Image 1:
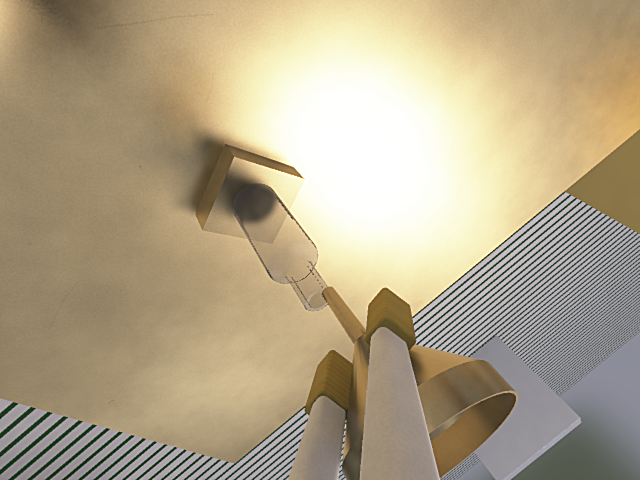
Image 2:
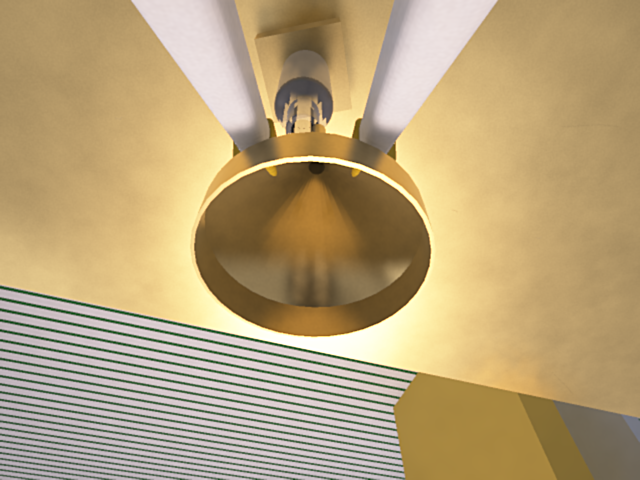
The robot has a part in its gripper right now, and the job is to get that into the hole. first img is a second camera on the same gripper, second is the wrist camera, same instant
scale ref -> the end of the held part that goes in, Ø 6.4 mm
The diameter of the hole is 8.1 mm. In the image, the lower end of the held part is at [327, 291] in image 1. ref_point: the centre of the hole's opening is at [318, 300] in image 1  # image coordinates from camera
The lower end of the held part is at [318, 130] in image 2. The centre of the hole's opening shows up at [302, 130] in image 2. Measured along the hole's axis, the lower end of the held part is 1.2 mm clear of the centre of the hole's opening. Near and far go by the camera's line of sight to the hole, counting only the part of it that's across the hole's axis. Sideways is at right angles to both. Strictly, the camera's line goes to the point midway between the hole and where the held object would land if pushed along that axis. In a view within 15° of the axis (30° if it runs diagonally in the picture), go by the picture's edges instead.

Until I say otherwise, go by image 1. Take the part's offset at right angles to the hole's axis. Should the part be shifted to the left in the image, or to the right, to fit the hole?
It should be shifted to the left.
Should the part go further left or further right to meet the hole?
left
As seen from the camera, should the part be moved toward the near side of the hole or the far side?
far
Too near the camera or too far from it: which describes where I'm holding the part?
Too near the camera.
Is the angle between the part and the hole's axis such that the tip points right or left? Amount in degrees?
0°
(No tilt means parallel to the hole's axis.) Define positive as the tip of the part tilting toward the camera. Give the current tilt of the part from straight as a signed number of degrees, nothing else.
5
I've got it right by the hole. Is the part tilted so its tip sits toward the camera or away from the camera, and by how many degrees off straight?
Tip toward the camera, 5°
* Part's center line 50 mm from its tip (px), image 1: [408, 405]
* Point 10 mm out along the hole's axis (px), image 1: [330, 318]
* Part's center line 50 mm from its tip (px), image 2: [314, 220]
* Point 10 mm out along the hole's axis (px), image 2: [302, 142]
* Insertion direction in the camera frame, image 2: [0.00, -0.57, 0.82]
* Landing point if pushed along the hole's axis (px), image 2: [318, 129]
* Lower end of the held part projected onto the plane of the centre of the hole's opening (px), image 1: [326, 289]
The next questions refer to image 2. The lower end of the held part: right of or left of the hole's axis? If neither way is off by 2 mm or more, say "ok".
Right
